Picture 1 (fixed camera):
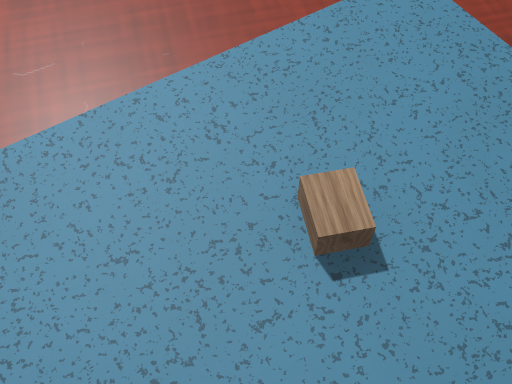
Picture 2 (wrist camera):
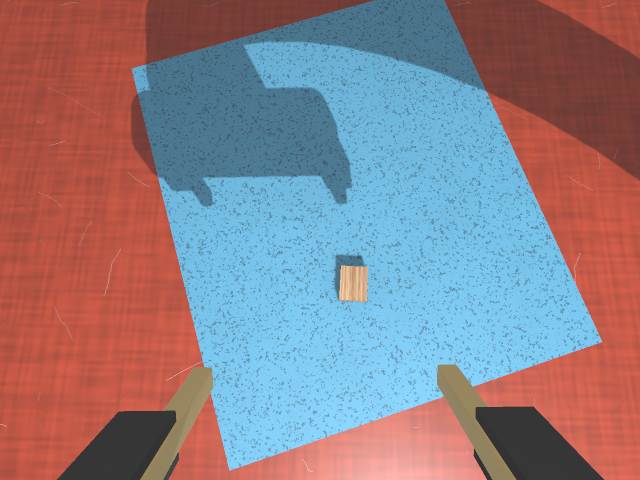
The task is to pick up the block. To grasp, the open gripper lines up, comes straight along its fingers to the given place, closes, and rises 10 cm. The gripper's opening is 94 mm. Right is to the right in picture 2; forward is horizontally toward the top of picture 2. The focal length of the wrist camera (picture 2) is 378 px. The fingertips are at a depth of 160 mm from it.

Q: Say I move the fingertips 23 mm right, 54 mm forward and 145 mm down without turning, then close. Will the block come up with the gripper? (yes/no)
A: yes

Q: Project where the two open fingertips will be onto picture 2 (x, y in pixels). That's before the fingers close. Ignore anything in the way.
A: (294, 282) and (408, 280)

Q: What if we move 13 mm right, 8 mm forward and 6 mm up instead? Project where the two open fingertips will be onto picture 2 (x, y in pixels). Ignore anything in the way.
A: (242, 359) and (471, 356)

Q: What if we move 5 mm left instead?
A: (202, 377) and (425, 375)
